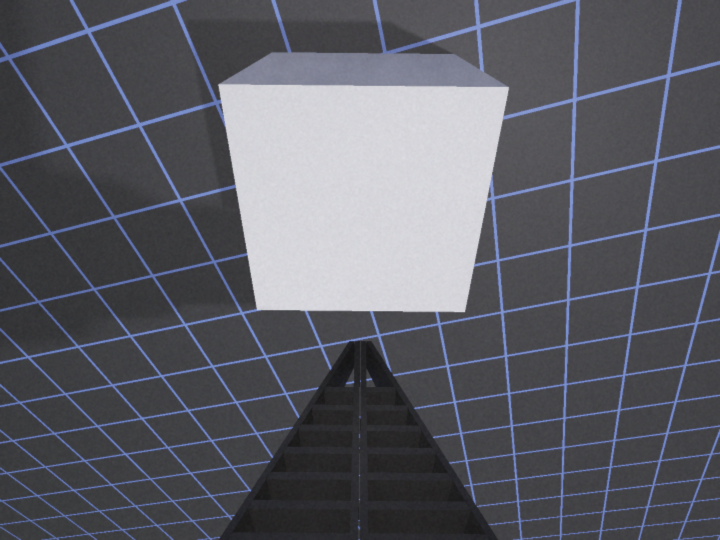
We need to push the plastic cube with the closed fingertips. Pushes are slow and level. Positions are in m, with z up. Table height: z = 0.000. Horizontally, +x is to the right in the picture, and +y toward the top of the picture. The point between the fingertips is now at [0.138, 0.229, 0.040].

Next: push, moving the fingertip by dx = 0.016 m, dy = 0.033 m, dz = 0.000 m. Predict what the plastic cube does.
It slides, and turns counterclockwise by about 15° (seen from above).
